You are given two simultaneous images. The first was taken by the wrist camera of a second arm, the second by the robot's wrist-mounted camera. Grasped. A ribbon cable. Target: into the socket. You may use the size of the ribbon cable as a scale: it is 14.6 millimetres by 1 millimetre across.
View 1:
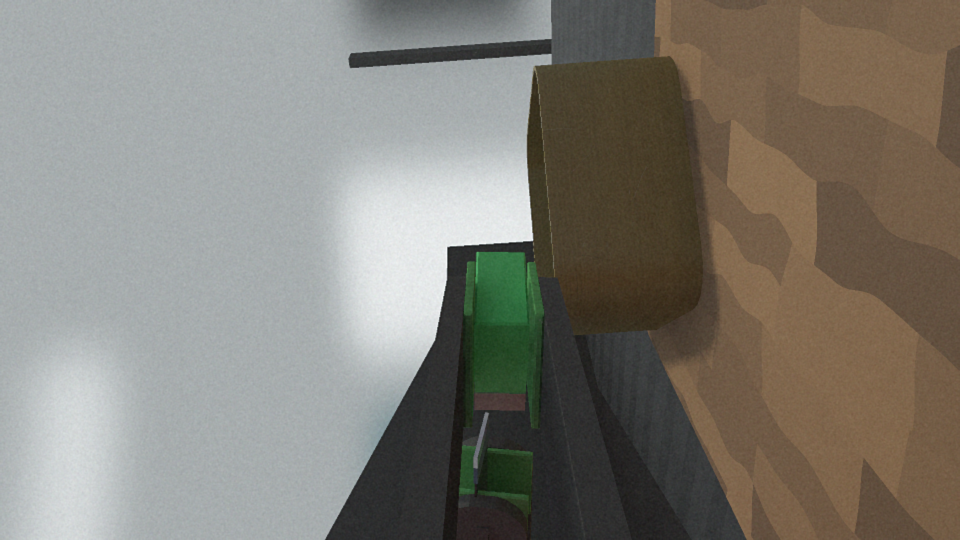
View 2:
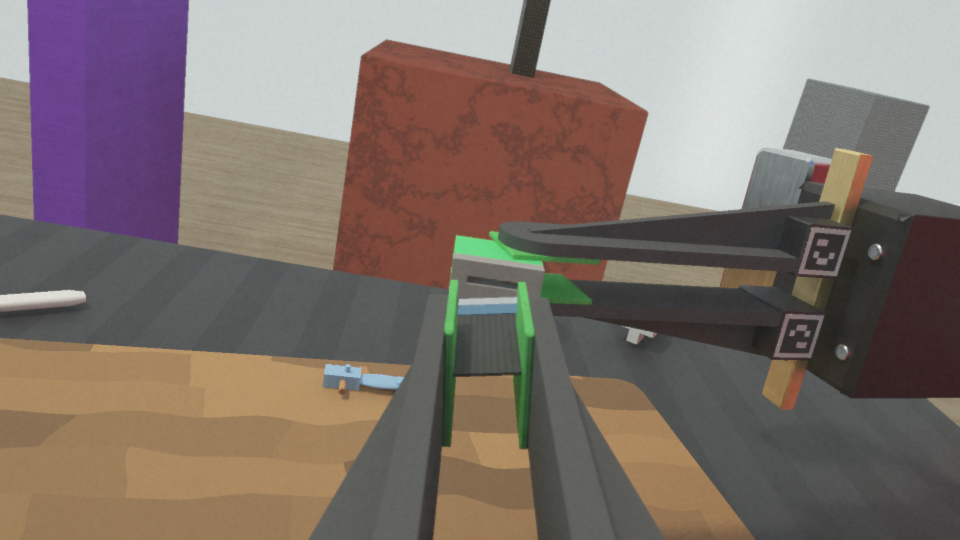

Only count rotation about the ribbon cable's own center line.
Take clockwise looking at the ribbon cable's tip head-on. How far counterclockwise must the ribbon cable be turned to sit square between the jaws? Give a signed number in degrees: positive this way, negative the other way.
4
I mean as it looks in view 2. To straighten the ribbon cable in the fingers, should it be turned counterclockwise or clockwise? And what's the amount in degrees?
4 deg clockwise
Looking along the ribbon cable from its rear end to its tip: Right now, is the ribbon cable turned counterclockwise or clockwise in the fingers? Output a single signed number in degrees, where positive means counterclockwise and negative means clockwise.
4
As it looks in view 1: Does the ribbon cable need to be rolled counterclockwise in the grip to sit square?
yes
